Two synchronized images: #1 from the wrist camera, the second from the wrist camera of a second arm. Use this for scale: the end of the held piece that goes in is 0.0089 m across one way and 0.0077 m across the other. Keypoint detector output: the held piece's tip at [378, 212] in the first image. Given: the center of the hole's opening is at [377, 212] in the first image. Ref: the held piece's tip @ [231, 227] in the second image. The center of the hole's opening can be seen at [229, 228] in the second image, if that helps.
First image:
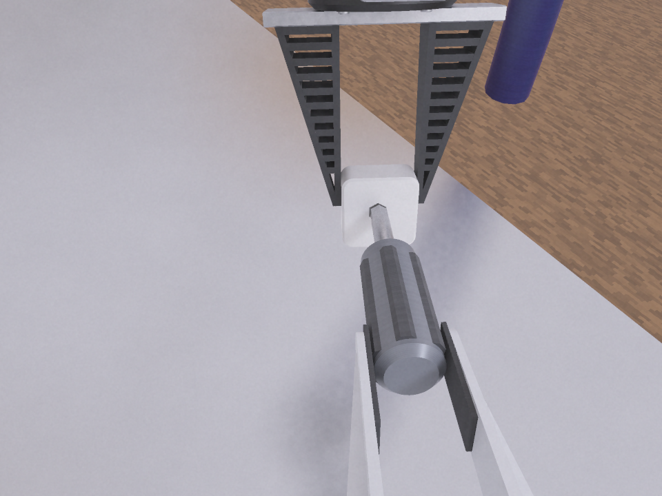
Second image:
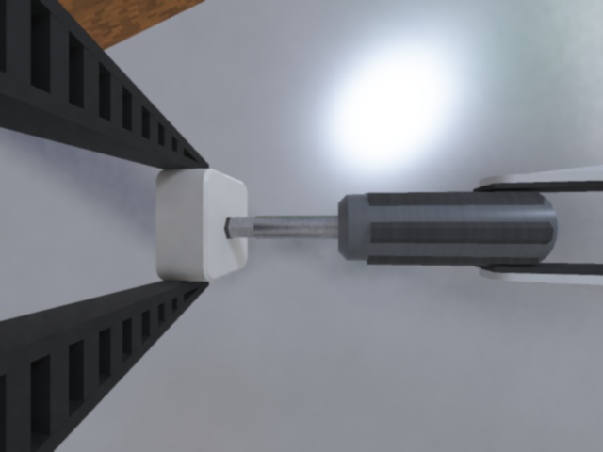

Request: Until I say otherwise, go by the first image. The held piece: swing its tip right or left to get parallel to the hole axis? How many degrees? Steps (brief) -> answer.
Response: Tip at [378, 212]
50 mm back along its center line: [390, 271]
If it were straight, that would be at [390, 267]
The difference has a component of 1.2 px left
At about 2.44 px/mm, that's 1.2 / 2.44 = 0.5 mm
Its back end leans asin(0.5 / 50) = 1° that way, so its tip points right
Answer: Left, 1 deg
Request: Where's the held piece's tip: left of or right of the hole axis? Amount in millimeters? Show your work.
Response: Tip at [378, 212], hole at [377, 212]
Gap along the axis ≈ 0.7 mm
Pushed straight in, it lands at [378, 211]
Its miss has a component of 0.8 px right
Scale that way ≈ 2.02 px/mm
Offset = 0.8 / 2.02 = 0.4 mm
Answer: Right, 0.4 mm
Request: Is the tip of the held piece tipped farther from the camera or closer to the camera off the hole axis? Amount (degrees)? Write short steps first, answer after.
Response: If it were straight, the held piece would be seen about 28° from end-on
It's seen about 30° from end-on
Its back end leans 30 - 28 = 2° farther from the camera, so its tip points closer to the camera
Answer: Closer, 2 deg
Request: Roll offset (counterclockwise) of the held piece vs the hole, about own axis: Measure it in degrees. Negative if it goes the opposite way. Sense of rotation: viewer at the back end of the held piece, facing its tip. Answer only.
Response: 0
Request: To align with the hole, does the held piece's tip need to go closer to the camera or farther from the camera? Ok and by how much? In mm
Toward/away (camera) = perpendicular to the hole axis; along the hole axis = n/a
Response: Farther, 0.2 mm
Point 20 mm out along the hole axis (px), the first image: [381, 231]
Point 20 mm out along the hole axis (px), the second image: [281, 228]
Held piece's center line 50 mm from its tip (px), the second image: [366, 227]
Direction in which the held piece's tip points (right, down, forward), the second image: [-0.99, 0.00, 0.11]
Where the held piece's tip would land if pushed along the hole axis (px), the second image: [229, 227]
